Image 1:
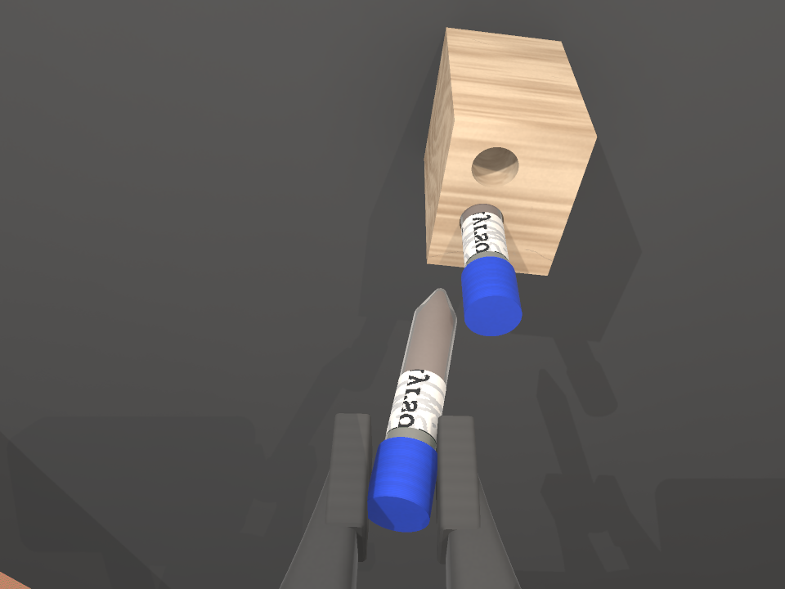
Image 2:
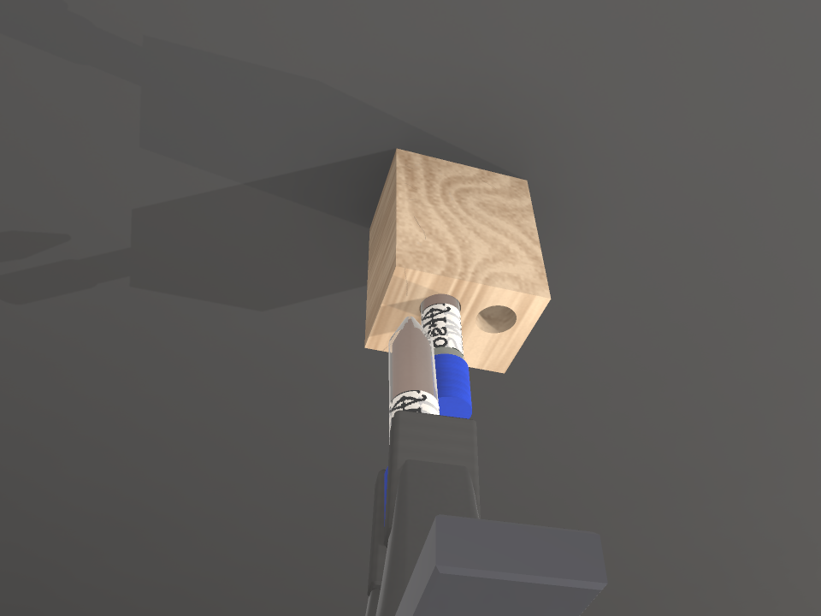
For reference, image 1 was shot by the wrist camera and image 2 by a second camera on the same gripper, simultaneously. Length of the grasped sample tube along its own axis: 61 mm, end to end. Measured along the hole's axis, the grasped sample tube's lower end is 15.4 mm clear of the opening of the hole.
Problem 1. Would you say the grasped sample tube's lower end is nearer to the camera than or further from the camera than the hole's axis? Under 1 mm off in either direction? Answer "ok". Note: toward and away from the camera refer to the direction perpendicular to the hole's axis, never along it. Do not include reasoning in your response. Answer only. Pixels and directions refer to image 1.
Further
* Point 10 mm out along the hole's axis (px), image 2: [499, 347]
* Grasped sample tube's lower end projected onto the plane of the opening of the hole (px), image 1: [438, 252]
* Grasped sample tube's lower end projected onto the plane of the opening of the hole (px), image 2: [409, 276]
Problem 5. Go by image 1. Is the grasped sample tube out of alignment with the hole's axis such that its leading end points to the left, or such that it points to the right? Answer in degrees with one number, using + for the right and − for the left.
9.5
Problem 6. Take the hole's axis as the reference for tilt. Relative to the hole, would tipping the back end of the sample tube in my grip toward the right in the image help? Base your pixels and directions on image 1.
Yes
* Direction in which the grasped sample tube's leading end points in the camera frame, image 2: [-0.03, -0.60, 0.80]
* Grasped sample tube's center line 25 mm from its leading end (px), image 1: [425, 367]
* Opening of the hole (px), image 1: [495, 167]
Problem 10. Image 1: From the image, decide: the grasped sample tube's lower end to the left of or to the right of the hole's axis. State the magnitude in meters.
Left, 0.0160 m
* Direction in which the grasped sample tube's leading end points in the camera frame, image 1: [0.18, -0.68, 0.71]
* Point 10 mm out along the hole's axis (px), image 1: [498, 191]
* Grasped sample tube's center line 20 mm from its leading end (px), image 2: [412, 375]
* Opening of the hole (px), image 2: [496, 319]
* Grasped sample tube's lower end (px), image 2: [409, 320]
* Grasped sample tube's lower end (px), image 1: [440, 291]
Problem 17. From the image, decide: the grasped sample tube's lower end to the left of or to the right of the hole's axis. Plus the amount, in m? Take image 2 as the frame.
Left, 0.0222 m
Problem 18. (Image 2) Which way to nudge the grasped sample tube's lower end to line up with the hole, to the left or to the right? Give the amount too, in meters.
Right, 0.0222 m
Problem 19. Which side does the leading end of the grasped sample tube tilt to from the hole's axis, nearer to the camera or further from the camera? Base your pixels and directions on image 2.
Further
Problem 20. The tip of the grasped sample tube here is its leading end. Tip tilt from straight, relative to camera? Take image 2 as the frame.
9.3° away from the camera.
